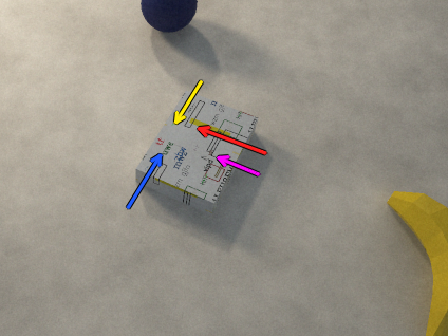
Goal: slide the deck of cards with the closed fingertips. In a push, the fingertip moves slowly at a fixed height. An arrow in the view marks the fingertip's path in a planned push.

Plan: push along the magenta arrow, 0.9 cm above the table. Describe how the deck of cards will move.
It slides along with almost no turn.

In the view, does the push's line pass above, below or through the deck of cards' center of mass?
Through it

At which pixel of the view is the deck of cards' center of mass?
[198, 149]

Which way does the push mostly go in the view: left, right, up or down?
left

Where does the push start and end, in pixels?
From [258, 174] to [218, 157]
